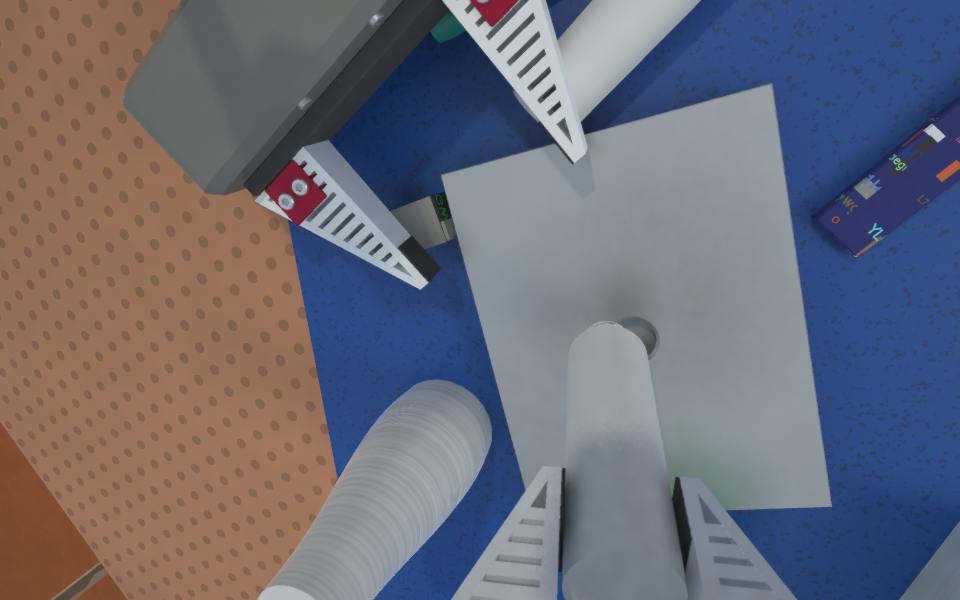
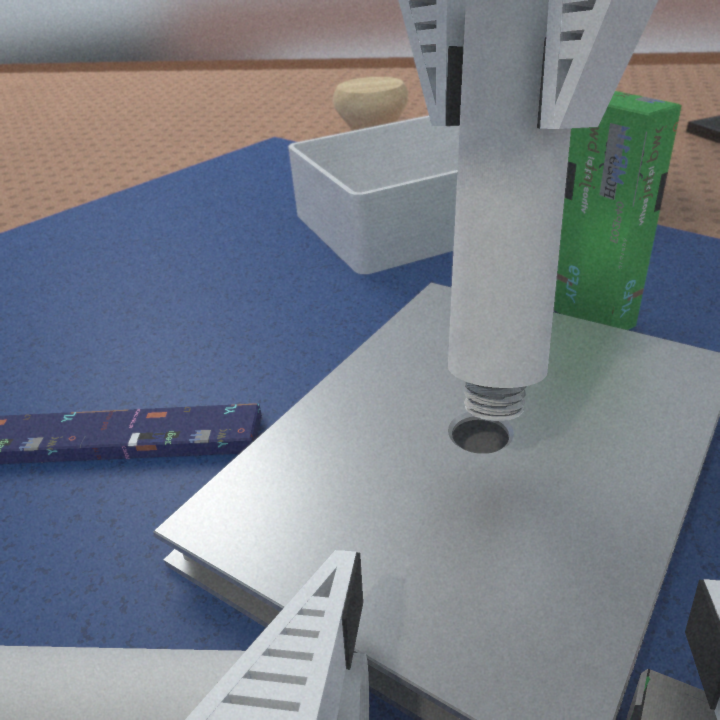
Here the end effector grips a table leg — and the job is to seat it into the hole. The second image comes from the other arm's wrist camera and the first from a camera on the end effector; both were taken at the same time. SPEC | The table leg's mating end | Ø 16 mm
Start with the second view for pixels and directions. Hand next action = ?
Swing the table leg's tail end 14° towards the camera, pivoting on its tip. Shift the table leg 3 mm left and 10 mm away from the camera. Then guide it straight in.
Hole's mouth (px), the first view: (632, 340)
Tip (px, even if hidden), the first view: (605, 339)
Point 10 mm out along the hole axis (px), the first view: (631, 350)
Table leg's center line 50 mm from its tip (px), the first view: (612, 438)
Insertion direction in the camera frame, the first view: [0.30, -0.28, 0.91]
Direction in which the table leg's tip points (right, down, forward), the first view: [0.16, -0.47, 0.87]
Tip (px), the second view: (493, 408)
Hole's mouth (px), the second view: (480, 431)
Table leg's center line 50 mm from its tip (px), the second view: (507, 218)
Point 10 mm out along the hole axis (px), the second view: (481, 404)
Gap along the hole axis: 17 mm
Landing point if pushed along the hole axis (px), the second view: (490, 455)
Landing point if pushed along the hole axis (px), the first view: (610, 324)
